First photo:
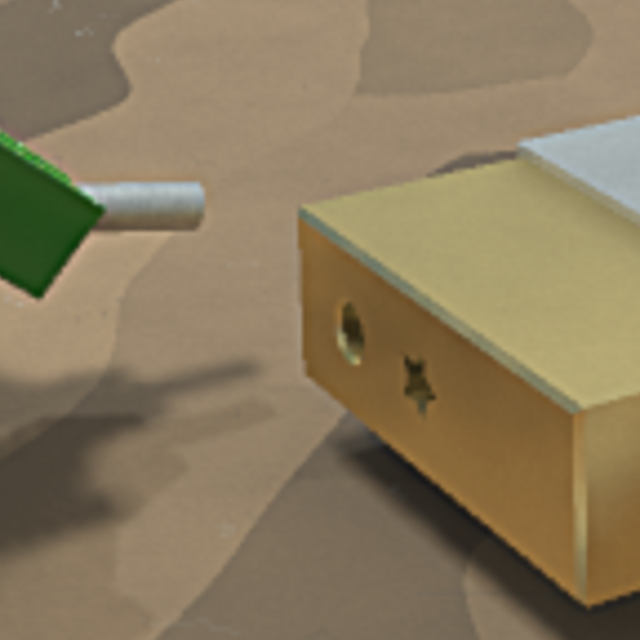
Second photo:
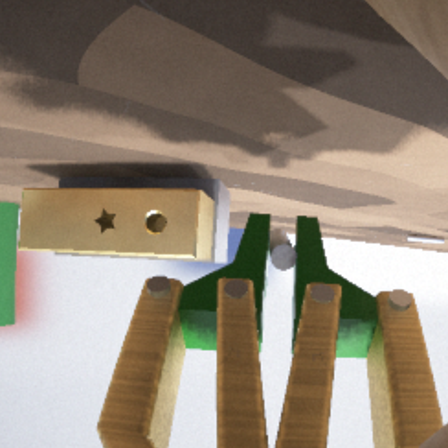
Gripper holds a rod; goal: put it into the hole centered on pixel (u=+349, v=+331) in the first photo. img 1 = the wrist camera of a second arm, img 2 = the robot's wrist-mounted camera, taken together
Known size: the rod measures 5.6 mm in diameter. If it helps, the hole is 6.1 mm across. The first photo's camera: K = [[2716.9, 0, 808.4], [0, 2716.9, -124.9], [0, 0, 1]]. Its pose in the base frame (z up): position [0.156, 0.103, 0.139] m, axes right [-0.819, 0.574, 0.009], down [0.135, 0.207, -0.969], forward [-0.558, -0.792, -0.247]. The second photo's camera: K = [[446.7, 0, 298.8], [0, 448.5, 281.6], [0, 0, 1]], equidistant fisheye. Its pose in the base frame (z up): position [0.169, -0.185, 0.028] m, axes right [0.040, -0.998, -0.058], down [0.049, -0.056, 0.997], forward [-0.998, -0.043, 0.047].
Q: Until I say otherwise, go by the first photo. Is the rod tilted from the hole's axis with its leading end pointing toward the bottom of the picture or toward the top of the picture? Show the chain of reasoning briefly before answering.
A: Leading end at (195, 205)
10 mm back along its center line: (112, 207)
If it were straight, that would be at (114, 223)
The difference has a component of 15.4 px toward the top of the picture
At about 8.66 px/mm, that's 15.4 / 8.66 = 1.8 mm
Its back end leans asin(1.8 / 10) = 10° that way, so its leading end points toward the bottom of the picture
Final answer: Down
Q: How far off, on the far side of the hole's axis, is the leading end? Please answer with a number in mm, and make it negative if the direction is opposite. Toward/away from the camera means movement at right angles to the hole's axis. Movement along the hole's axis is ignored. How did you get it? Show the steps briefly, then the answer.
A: The first photo: leading end at (195, 205), hole at (349, 331)
The second photo: leading end at (277, 238), hole at (155, 222)
Let g be the gap along the axis, d the offset away from the first photo's camera, and s the offset downward in the first photo
s ≈ -17.6 mm
In the first photo it looks 14.1 mm out along the axis: 0.92 g + 0.39 d + 0.01 s = 14.1
In the second photo it looks -34.3 mm out along the axis: 0.29 g - 0.76 d + 0.58 s = -34.3
Solving: g = 1.8 mm, d = 32.4 mm
Final answer: 32.4
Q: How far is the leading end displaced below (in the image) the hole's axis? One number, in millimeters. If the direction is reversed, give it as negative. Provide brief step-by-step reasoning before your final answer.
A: Leading end at (195, 205), hole at (349, 331)
Gap along the axis ≈ 2.0 mm
Pushed straight in, it lands at (211, 202)
Its miss has a component of 156.7 px toward the top of the picture
Scale that way ≈ 8.9 px/mm
Offset = 156.7 / 8.9 = 17.6 mm
Final answer: -17.6
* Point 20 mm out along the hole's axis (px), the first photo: (172, 375)
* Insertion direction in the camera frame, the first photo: [0.82, -0.13, 0.56]
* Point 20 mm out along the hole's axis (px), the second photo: (133, 216)
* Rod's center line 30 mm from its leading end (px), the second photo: (283, 255)
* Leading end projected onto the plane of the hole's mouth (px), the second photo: (277, 238)
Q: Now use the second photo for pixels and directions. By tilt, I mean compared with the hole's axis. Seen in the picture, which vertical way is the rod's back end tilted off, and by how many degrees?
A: Down, 10°
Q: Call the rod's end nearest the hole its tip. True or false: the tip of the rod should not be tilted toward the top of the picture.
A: True
